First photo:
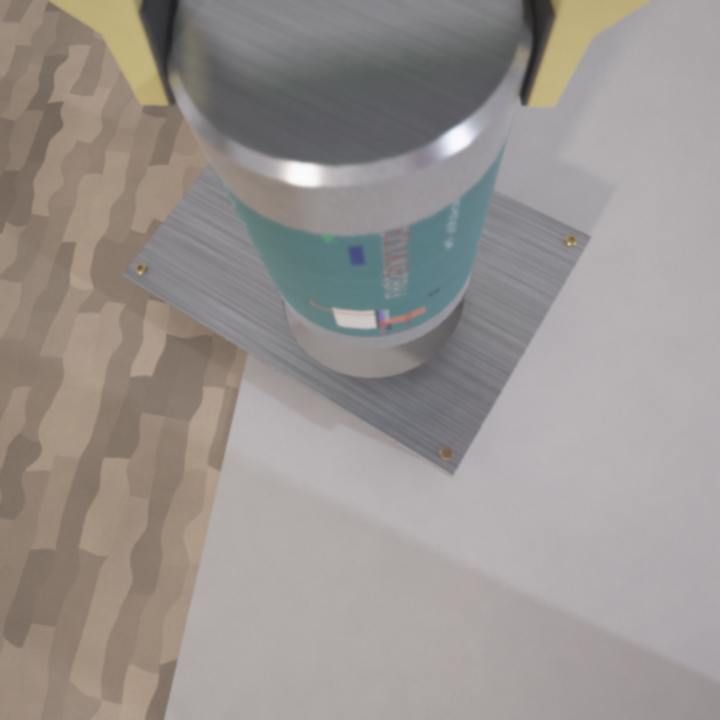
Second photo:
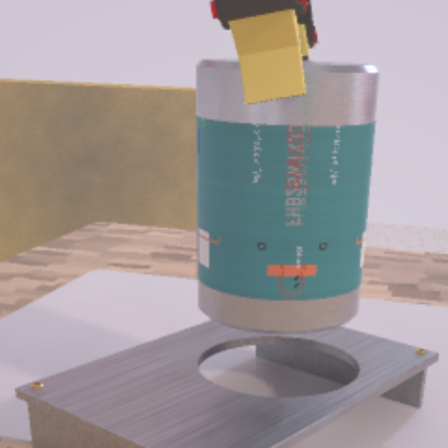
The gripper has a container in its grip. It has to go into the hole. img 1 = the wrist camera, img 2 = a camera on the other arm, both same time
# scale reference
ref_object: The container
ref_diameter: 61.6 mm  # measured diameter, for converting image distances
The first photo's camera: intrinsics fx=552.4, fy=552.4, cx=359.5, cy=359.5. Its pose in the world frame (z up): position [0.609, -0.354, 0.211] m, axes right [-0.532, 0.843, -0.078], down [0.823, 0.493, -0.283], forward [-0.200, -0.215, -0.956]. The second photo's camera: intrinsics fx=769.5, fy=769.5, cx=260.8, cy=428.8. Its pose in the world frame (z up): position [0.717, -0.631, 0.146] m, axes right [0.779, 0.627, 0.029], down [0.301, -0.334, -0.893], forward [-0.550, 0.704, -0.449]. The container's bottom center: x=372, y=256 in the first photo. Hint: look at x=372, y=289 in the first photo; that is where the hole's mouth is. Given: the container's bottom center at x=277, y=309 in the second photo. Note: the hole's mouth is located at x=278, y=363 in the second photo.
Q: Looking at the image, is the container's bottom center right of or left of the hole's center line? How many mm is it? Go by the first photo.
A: right, 1.4 mm
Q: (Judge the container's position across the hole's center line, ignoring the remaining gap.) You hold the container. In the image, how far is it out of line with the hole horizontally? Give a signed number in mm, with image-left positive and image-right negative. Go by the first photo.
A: -1.4 mm
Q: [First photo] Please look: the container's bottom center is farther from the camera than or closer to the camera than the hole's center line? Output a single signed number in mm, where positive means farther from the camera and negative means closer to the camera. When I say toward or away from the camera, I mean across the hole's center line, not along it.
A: 1.1
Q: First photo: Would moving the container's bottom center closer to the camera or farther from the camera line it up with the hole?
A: closer
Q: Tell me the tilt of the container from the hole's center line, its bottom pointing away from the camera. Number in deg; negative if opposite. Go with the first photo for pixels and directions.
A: 0
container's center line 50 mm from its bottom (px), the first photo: x=360, y=154
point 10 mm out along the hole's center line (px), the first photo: x=370, y=276
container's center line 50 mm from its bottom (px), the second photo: x=283, y=173
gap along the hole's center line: 22.0 mm
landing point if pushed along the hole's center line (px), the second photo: x=275, y=362
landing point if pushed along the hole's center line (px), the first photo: x=376, y=285
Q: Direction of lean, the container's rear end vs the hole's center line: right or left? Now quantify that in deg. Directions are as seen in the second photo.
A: 0°
